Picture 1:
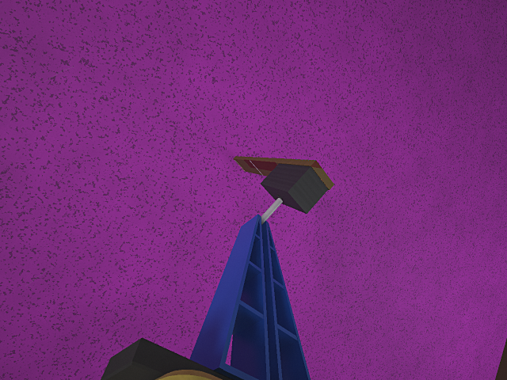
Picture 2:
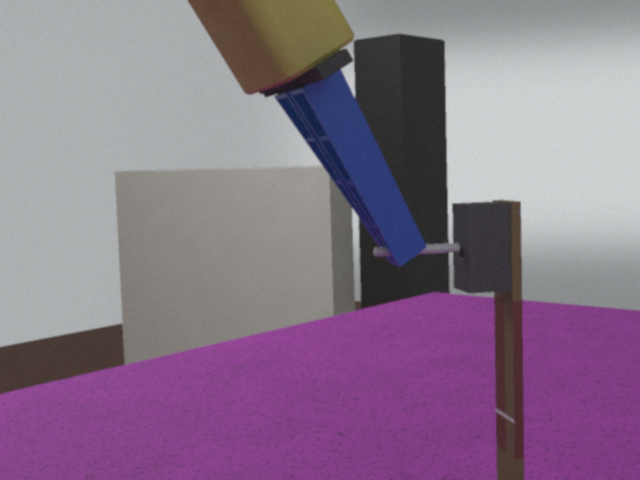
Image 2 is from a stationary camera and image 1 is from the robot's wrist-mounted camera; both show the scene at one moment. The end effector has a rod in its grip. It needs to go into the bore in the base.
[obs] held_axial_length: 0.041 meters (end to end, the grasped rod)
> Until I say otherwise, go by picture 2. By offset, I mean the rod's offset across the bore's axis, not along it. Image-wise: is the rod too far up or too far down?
Too far up
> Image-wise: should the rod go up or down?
Down
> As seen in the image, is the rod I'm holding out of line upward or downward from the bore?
upward
